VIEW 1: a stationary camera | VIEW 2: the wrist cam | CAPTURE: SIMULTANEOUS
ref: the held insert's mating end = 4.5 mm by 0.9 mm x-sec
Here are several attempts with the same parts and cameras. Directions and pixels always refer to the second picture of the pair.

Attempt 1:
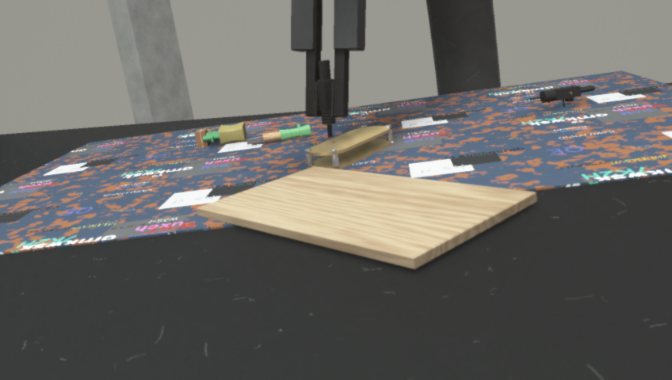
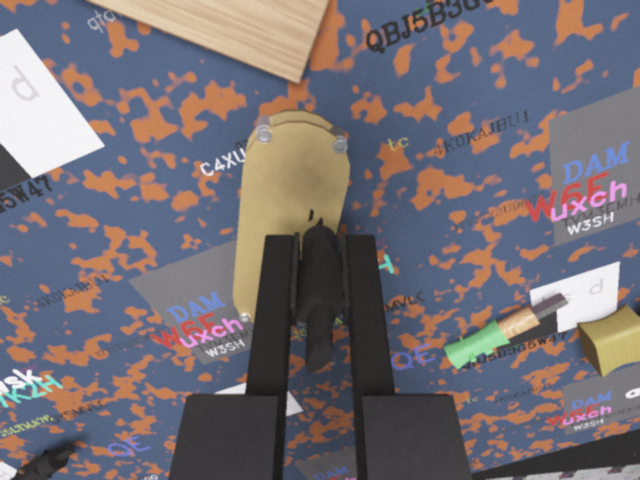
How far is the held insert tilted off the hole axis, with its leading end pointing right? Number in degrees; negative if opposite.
5

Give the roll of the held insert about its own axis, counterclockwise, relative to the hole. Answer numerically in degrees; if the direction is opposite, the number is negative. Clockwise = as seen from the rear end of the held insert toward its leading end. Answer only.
-18

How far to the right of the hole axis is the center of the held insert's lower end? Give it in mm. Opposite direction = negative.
2.4

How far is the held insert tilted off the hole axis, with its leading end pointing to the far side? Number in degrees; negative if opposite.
2

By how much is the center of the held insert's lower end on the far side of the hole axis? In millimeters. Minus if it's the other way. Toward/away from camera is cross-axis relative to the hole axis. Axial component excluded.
0.3
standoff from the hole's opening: 4.2 mm

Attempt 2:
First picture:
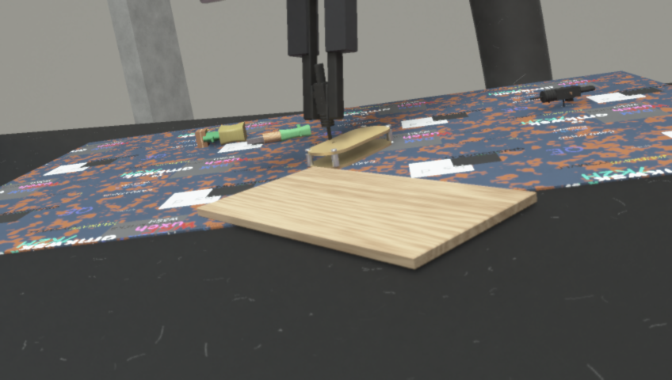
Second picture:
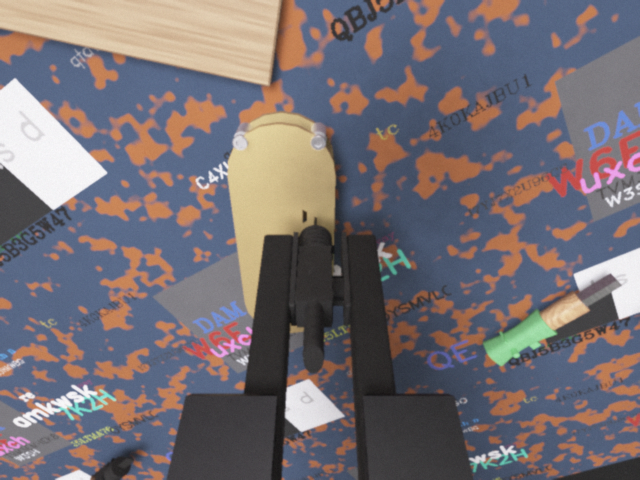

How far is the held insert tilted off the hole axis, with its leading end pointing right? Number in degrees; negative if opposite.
0

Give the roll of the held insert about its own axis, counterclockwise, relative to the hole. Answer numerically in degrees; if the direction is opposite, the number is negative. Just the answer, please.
0

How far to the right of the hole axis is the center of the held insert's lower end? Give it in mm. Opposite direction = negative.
3.8

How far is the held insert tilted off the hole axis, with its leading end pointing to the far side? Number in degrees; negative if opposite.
0

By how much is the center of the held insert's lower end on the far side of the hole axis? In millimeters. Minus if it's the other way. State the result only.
0.8
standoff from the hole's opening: 1.8 mm

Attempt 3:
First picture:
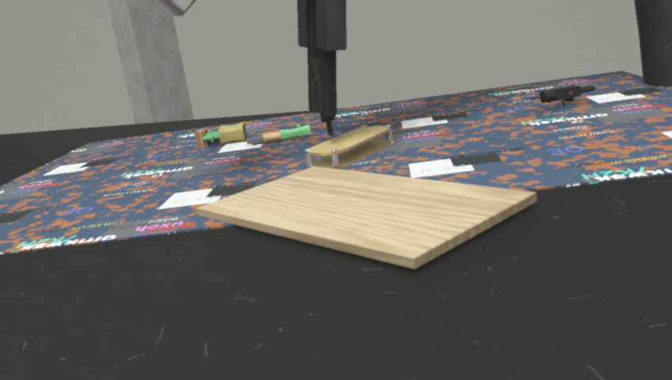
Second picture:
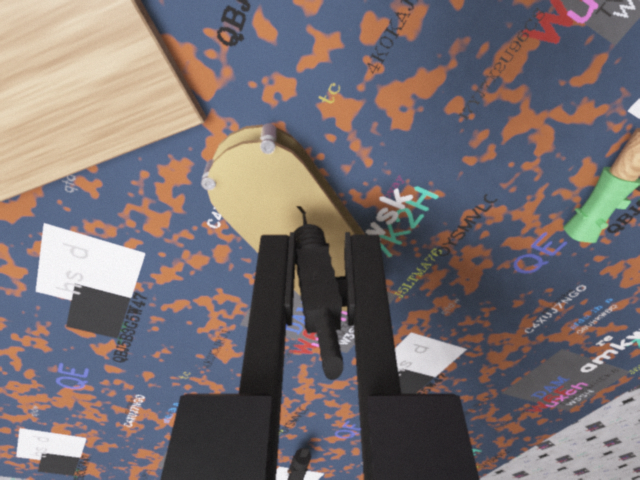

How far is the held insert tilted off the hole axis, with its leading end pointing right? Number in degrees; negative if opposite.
-5

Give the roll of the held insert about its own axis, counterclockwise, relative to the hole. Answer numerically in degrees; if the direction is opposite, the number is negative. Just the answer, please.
-32

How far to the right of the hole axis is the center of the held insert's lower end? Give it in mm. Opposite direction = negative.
0.6

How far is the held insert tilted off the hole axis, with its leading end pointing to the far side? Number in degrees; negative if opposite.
0

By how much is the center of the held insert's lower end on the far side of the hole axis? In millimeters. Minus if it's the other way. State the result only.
-1.2
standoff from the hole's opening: 6.0 mm
